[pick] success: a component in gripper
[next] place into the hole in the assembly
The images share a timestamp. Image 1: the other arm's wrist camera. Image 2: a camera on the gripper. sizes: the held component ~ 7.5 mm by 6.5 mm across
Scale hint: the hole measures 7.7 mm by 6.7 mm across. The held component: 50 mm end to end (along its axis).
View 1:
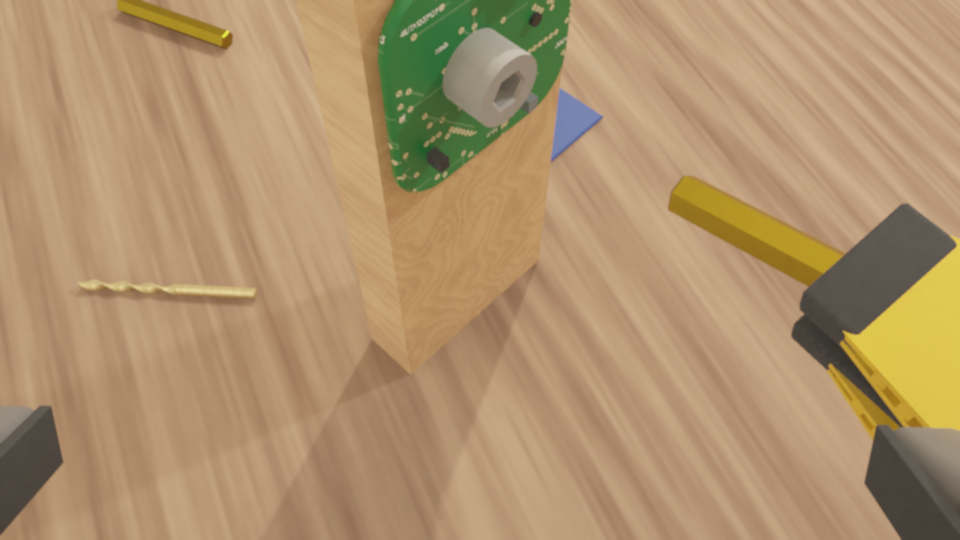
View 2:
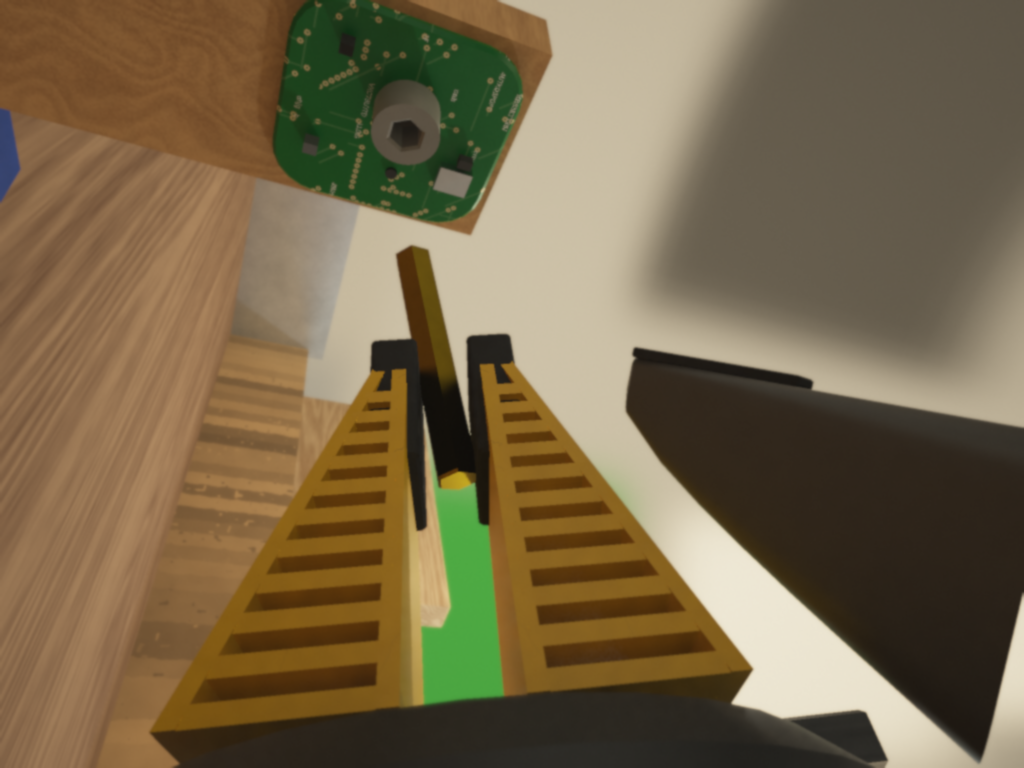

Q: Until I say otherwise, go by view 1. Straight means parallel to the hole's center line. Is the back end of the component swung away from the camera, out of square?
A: No
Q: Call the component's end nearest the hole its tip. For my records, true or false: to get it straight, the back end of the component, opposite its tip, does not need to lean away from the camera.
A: False
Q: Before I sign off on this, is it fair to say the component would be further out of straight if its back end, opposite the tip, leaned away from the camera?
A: No
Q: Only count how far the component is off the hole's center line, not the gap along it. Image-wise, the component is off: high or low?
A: High
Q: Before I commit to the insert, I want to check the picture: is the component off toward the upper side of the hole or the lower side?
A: It's off toward the upper side in the picture.
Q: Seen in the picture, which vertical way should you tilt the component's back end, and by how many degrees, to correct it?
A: Down, 6°
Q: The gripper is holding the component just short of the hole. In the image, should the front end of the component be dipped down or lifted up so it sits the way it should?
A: up
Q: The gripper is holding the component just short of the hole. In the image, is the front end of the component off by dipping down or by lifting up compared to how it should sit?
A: down
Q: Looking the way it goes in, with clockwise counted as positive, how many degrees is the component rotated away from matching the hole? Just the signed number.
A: -20
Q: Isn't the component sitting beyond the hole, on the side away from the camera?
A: No
